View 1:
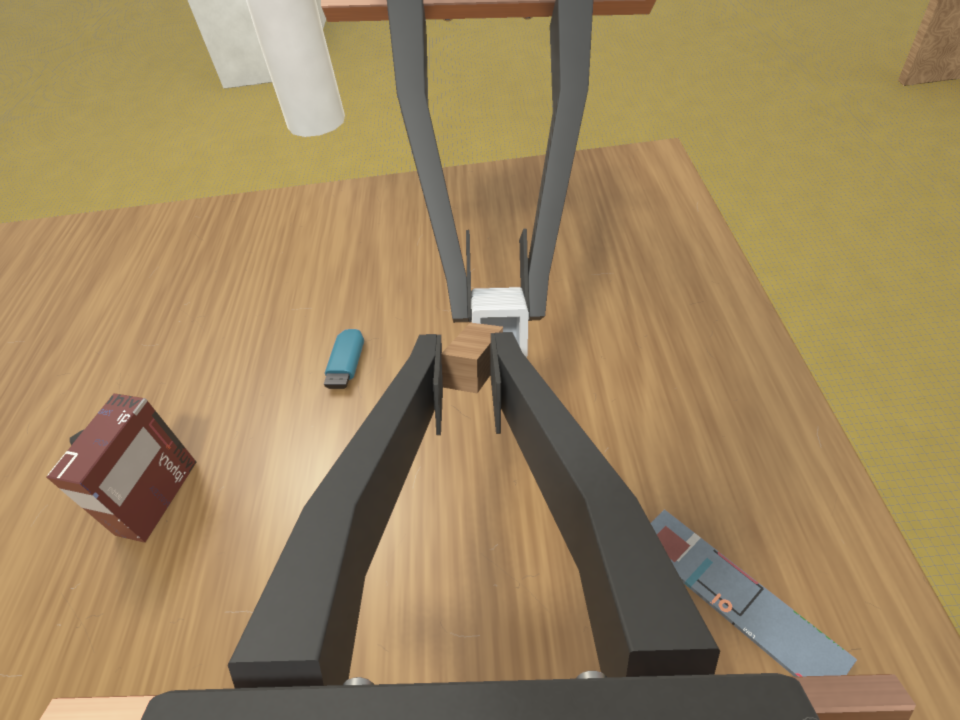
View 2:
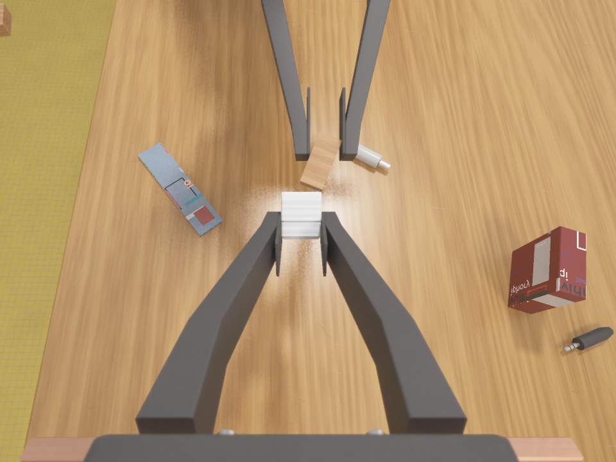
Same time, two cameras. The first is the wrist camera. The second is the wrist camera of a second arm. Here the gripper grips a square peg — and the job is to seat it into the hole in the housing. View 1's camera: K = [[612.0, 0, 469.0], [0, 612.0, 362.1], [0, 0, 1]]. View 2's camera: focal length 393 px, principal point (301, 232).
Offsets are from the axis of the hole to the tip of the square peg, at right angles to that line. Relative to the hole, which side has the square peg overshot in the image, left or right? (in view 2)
Right
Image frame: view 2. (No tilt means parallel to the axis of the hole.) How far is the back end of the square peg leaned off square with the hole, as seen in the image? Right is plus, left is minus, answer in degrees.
22°
